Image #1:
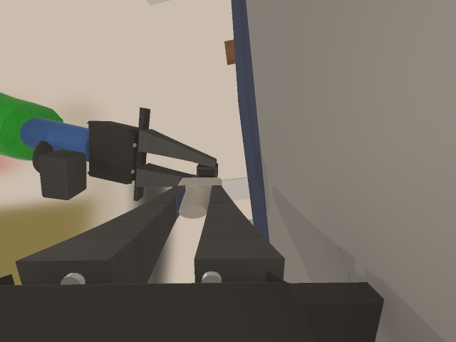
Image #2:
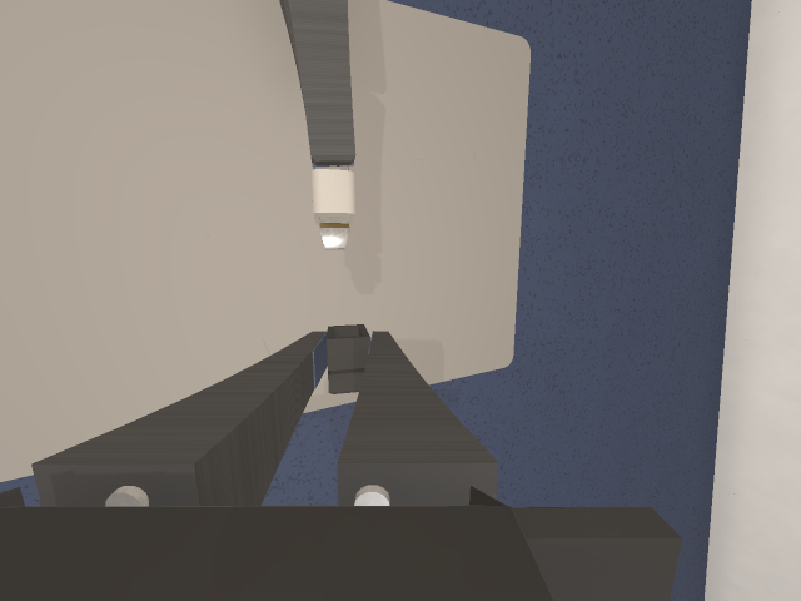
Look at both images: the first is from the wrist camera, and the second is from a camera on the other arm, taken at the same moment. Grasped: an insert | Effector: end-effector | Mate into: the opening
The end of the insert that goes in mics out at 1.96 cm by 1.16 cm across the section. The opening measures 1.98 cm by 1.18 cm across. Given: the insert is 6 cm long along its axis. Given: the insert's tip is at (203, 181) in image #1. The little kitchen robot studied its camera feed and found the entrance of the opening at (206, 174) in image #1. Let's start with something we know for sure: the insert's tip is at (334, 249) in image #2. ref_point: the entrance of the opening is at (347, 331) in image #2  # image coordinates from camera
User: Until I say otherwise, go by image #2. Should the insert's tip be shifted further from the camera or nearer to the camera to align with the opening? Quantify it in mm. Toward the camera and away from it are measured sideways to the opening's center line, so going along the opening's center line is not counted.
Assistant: 0.3 mm further
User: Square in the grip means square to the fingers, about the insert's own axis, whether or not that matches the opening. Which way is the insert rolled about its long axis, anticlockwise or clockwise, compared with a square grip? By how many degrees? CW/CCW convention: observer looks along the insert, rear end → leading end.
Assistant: 0.0 degrees
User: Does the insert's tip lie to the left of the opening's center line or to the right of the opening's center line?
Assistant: Left
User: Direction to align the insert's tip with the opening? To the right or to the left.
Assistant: Right
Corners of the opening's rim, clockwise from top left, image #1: (198, 169), (214, 169), (214, 178), (199, 178)
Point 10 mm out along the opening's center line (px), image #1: (206, 176)
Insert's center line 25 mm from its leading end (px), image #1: (199, 190)
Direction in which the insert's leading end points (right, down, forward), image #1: [0.00, -0.27, 0.96]
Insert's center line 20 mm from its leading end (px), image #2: (333, 201)
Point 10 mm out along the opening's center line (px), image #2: (346, 309)
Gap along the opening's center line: 36.4 mm
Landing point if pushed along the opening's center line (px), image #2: (337, 331)
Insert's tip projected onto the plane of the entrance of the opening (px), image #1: (206, 170)
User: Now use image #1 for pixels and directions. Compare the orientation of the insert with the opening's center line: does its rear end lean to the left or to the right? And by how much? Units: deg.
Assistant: 0.0 degrees
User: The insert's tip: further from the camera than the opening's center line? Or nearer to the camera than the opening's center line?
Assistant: Nearer
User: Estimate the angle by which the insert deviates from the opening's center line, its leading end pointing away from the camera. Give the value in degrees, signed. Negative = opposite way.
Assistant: 0.0
